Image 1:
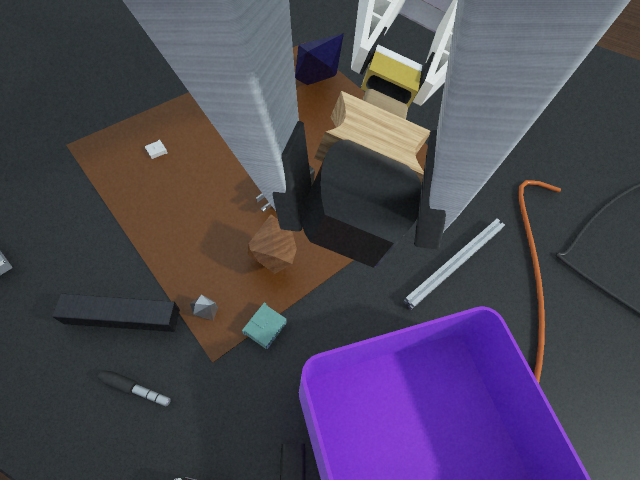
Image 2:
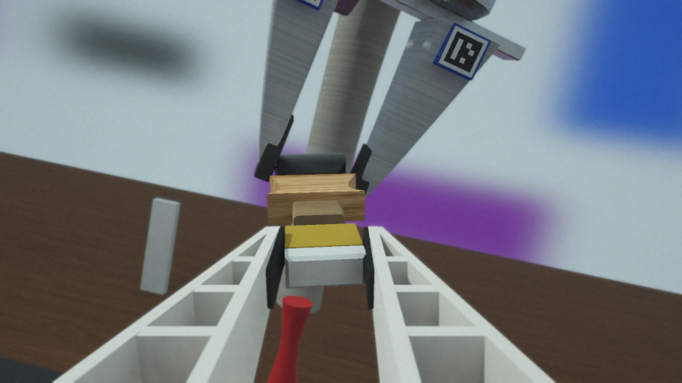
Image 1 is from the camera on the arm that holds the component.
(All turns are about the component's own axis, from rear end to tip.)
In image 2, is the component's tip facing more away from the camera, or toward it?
toward
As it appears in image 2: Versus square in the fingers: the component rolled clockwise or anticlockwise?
anticlockwise
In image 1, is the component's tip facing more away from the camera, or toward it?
away
